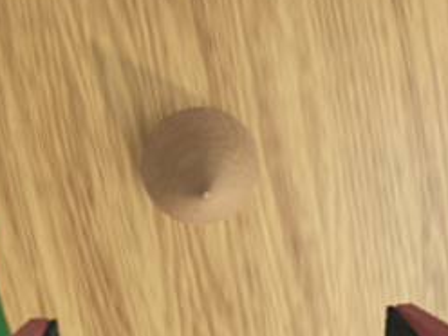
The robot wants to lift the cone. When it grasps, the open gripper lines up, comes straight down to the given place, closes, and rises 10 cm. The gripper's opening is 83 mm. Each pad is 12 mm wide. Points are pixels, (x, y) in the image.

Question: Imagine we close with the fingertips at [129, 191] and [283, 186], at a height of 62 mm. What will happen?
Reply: It's held firmly, and lifts cleanly.
